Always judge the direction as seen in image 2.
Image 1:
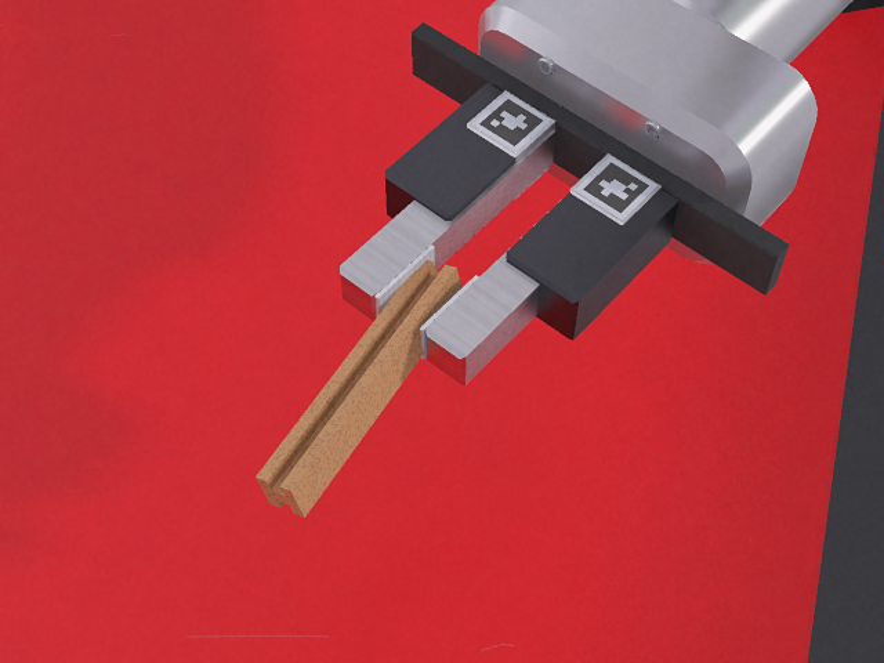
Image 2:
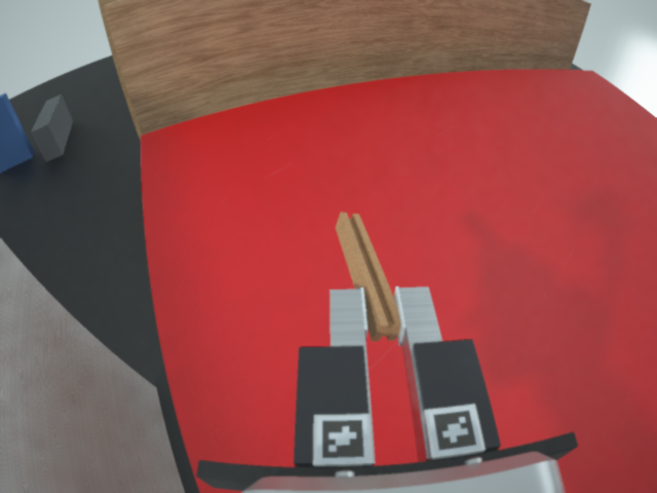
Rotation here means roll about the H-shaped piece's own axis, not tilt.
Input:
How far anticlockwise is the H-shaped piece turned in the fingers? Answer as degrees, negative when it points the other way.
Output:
-16
